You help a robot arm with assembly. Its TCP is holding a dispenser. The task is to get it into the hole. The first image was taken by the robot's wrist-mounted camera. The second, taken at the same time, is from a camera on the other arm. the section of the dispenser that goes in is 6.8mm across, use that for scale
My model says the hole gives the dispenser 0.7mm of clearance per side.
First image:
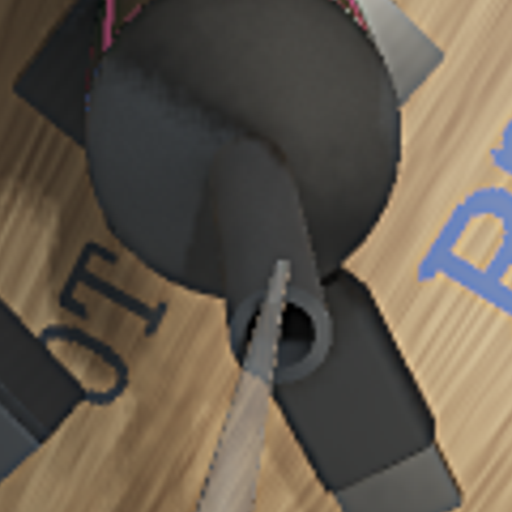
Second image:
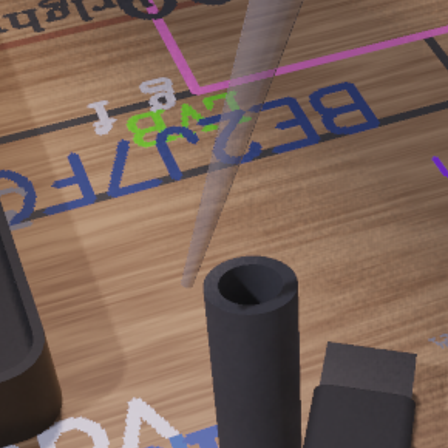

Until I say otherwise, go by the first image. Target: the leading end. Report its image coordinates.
(282, 264)

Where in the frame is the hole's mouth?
(280, 335)

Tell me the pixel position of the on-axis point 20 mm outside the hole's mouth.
(295, 416)

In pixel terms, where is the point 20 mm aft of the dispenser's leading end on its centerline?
(253, 389)

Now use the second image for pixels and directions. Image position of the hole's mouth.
(250, 284)

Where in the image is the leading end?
(186, 284)

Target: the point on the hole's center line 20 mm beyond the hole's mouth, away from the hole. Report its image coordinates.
(241, 142)

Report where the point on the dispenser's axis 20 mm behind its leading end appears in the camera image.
(235, 129)

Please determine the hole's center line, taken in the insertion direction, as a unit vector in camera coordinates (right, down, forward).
[0.03, 0.73, 0.69]

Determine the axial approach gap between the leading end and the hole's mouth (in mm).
7.1

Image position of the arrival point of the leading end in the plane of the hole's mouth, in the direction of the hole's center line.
(192, 332)

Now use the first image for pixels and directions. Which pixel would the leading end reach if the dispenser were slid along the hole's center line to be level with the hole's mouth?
(277, 239)

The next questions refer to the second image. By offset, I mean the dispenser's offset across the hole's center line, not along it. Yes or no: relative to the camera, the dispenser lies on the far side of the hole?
No

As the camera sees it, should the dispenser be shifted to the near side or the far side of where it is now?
the far side

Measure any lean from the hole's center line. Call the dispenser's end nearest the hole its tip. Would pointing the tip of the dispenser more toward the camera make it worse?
Yes

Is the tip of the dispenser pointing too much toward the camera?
Yes

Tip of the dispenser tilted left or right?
Left

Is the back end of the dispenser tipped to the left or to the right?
right

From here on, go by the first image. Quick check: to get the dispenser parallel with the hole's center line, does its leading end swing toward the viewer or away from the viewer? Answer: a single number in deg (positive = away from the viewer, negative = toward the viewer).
12

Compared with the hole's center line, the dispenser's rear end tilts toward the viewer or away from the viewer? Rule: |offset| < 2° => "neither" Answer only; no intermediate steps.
Away
